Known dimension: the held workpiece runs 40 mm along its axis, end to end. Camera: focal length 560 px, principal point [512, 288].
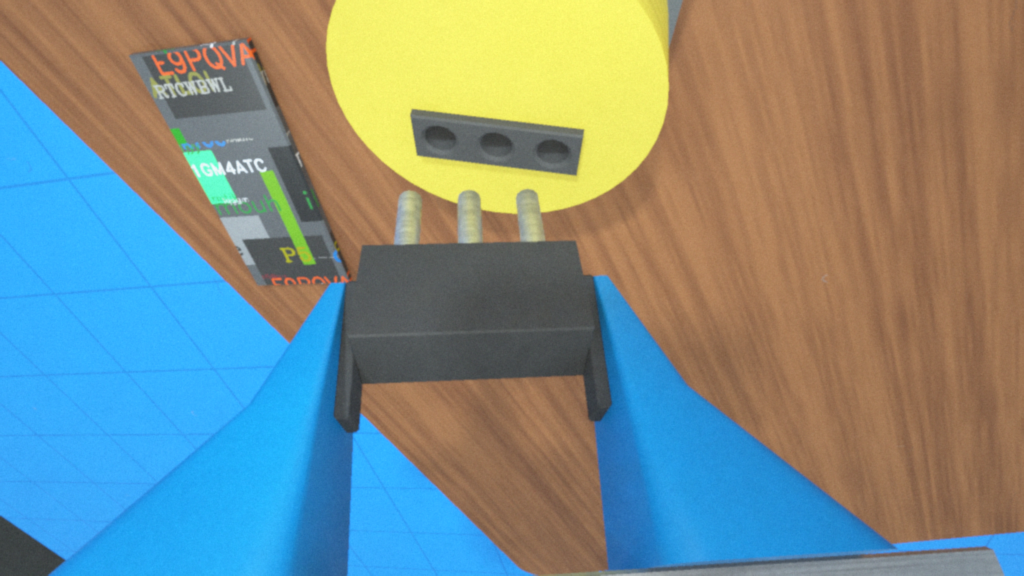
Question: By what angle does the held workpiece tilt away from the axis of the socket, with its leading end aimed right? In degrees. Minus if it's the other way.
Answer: -10
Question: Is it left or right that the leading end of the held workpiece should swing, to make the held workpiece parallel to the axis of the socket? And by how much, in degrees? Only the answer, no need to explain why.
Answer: 10° right
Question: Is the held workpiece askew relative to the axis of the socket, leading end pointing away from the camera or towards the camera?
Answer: Away
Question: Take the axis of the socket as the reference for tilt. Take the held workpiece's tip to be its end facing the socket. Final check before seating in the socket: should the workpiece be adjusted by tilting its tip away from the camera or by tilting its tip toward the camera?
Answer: It should be adjusted by tilting its tip 13° toward the camera.
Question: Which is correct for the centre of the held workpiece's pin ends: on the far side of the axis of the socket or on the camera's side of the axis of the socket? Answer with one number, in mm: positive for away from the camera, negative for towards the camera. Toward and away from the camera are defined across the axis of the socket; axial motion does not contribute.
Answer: 4.7
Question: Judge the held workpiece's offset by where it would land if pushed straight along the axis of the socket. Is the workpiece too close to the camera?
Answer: No.
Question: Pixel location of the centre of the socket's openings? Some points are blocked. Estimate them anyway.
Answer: [495, 147]
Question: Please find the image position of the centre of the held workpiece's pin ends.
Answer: [469, 198]
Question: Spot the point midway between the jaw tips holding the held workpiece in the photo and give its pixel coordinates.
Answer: [471, 288]
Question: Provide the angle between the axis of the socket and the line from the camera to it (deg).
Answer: 45
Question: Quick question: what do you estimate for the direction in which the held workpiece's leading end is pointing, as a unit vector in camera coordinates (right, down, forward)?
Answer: [-0.07, -0.73, 0.68]
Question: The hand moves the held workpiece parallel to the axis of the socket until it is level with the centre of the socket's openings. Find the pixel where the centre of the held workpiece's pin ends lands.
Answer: [478, 159]
